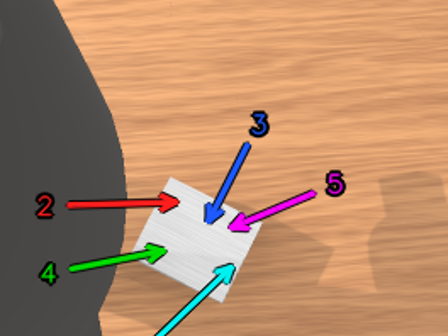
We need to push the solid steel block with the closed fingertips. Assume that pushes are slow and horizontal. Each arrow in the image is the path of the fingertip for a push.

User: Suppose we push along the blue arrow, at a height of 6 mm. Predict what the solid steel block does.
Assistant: It slides along with almost no turn.
